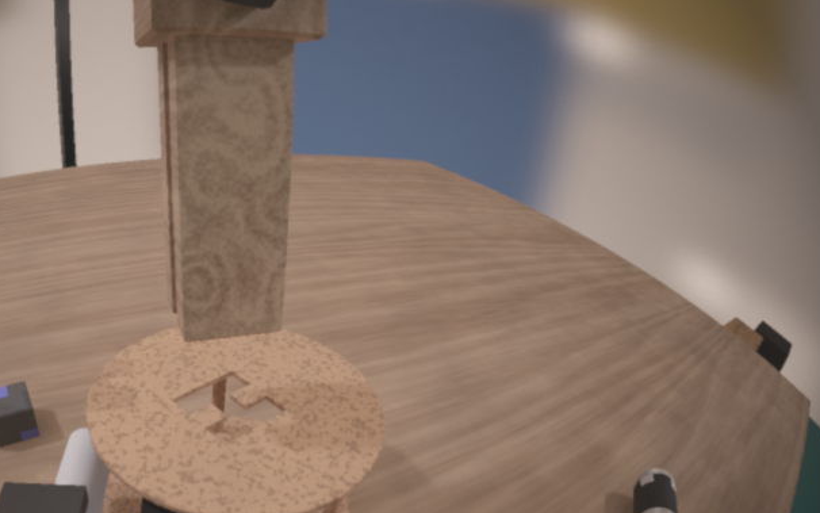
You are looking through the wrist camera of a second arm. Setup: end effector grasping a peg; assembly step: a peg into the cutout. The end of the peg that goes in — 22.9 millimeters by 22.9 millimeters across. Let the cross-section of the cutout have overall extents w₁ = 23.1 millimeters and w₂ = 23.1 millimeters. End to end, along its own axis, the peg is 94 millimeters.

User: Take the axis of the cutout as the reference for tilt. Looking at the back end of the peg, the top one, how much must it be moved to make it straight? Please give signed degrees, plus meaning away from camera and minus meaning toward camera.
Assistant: -3°
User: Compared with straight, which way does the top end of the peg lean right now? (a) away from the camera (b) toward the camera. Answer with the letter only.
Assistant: a
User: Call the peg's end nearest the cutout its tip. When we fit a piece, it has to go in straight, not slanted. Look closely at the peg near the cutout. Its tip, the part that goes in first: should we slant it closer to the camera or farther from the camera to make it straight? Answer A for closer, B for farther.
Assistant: B
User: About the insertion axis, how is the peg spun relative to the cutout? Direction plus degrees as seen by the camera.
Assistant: CW 27°
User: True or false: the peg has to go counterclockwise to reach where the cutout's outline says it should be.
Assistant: True.
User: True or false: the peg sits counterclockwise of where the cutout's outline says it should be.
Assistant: False.
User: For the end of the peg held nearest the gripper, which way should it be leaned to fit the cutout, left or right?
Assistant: right
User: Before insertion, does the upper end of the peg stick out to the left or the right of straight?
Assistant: left
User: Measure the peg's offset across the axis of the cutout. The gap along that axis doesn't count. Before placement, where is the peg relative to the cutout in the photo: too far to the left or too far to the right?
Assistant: It's too far to the left.
